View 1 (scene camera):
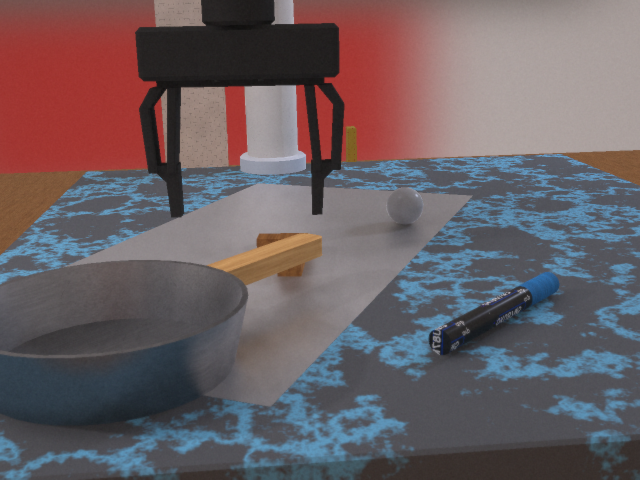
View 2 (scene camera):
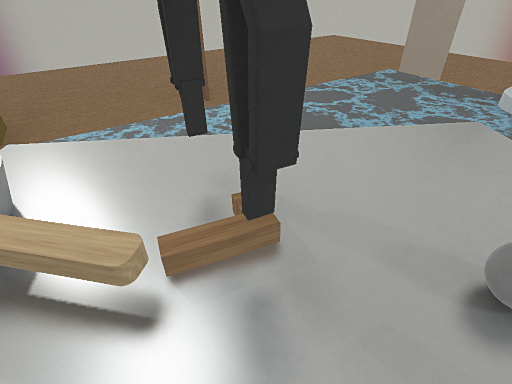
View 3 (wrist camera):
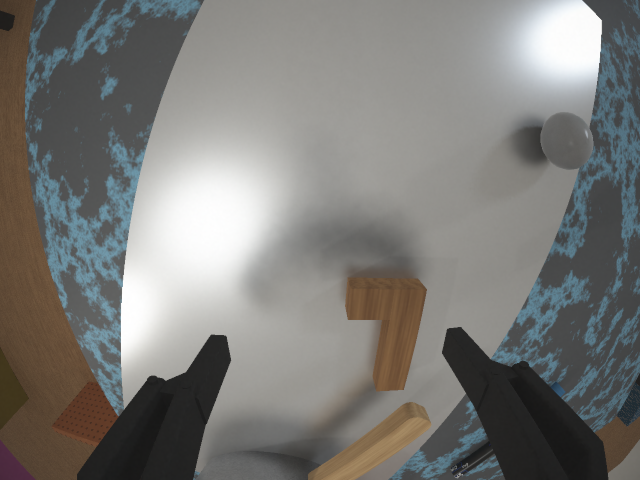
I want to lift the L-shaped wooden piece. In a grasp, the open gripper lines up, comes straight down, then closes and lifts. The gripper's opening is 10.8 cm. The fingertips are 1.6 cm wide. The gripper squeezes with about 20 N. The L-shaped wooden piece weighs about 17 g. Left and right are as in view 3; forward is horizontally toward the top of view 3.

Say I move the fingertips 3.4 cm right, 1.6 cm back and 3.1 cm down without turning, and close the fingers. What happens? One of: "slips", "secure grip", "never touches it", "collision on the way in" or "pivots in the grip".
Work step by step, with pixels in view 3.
Open fingertips: (301, 341) and (469, 330)
Their height above the table: 0.7 cm
Way in: clear.
The fingers overlap it by 0.8 cm from their tips.
Width at the pads: 1.8 cm
Once gripped, the pads press on it head-on.
Weight: about 17 g
Center of mass: (390, 329), 0.8 cm horizontally from the middle of where it's gripped
The pads can hold that.
Answer: secure grip
